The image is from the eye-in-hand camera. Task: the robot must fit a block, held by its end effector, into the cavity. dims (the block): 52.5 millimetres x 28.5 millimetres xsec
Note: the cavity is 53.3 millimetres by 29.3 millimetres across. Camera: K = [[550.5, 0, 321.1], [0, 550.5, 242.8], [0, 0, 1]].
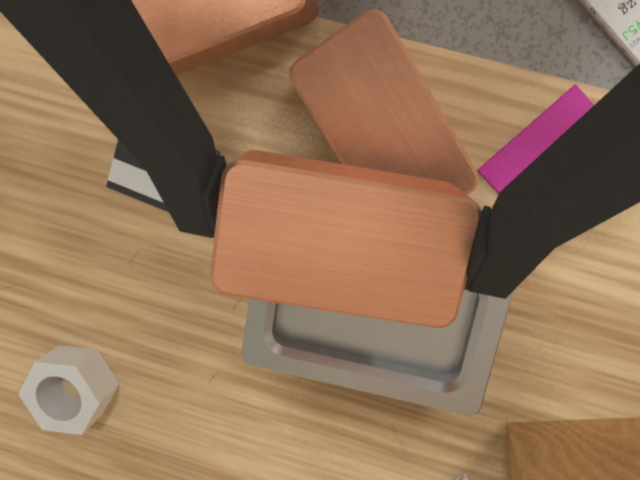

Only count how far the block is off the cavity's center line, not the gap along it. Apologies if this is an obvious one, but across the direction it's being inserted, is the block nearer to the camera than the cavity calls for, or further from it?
nearer

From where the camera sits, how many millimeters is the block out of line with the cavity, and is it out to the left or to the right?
14.2 mm, to the left

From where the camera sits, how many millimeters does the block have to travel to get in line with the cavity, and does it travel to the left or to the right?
14.2 mm, to the right

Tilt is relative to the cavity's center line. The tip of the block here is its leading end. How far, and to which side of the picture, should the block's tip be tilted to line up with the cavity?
8° to the right

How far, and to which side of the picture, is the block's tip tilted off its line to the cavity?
8° to the left

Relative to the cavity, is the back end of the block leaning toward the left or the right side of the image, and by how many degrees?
Toward the right side, 8 degrees
